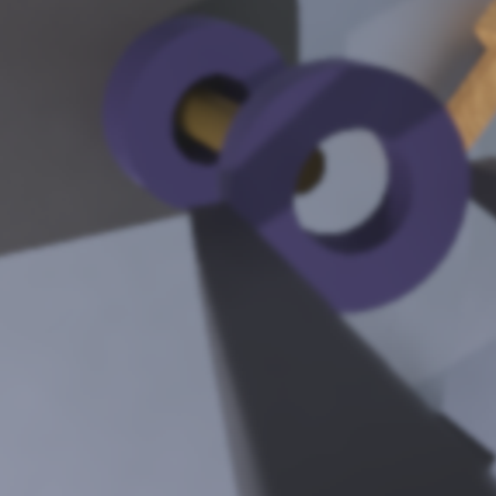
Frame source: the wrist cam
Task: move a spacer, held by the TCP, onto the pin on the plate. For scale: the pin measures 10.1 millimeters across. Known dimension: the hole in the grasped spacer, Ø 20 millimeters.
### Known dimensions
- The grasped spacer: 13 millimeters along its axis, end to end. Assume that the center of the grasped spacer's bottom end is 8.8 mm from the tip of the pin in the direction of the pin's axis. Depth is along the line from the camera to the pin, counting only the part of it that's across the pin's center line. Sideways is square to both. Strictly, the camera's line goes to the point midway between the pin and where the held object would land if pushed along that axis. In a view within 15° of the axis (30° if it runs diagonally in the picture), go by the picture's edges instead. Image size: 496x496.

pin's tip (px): (303, 169)
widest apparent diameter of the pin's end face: 57 px
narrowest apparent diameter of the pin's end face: 44 px
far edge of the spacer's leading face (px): (422, 229)
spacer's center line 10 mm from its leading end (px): (349, 189)
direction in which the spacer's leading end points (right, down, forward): [0.00, -0.22, 0.98]
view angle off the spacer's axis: 21°
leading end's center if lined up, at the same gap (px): (330, 184)
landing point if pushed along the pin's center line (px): (304, 161)
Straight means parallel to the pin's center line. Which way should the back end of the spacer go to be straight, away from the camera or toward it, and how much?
Away from the camera, 19 degrees.
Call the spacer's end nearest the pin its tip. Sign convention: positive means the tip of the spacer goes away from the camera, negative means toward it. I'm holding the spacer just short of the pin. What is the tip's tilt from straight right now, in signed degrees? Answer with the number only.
19
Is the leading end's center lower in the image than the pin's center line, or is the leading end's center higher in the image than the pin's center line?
higher
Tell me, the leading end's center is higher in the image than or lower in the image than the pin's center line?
higher
